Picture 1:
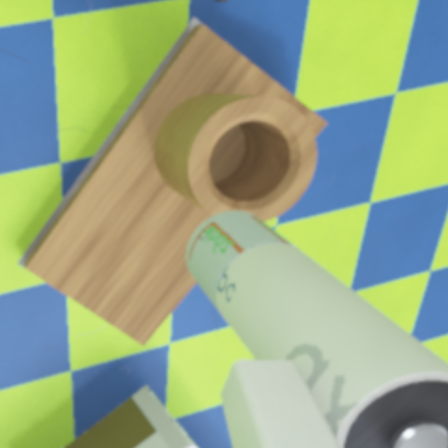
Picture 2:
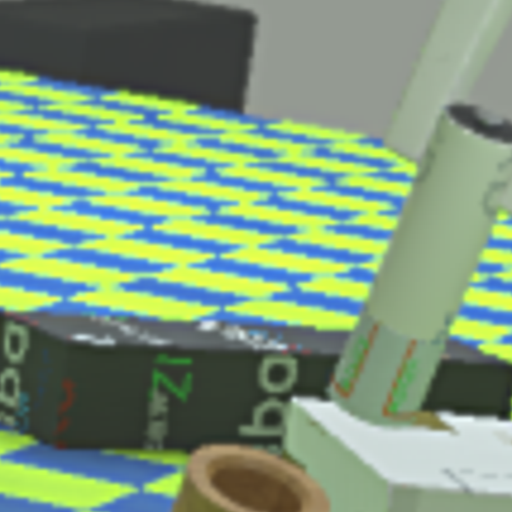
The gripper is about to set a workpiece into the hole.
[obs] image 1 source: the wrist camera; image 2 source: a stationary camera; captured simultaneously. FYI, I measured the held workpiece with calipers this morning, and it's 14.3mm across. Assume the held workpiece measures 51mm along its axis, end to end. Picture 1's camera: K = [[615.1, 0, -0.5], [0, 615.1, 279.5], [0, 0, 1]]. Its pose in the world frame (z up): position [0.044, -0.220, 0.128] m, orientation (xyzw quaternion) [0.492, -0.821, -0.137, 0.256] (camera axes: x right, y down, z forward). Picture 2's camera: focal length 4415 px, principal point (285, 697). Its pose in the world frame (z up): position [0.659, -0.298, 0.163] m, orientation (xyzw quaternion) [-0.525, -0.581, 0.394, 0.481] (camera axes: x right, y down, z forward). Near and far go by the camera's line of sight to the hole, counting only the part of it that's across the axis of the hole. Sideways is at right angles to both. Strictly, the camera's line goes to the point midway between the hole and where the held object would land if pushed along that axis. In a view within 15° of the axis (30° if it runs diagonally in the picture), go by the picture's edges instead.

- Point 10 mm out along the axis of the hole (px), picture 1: (275, 170)
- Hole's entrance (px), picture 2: (259, 486)
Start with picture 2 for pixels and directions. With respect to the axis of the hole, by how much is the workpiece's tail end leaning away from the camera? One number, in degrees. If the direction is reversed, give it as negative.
5
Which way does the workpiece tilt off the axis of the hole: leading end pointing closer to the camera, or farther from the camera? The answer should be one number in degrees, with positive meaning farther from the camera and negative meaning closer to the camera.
-5
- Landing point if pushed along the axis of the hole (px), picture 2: (339, 487)
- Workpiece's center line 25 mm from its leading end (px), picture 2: (427, 267)
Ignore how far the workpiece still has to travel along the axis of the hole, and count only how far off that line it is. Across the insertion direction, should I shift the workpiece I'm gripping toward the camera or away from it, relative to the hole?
I should shift it toward the camera.
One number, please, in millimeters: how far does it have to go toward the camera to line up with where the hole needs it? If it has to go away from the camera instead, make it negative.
+9 mm
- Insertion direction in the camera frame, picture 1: [0.00, -0.31, 0.95]
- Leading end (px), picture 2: (369, 408)
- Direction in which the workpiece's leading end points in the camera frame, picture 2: [-0.35, 0.84, 0.42]
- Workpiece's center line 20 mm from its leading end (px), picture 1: (278, 301)
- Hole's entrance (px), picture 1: (252, 163)
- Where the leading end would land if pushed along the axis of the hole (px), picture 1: (200, 230)
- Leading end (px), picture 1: (228, 250)
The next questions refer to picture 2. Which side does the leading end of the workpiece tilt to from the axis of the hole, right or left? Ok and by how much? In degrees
1° left
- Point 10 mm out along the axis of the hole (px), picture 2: (279, 432)
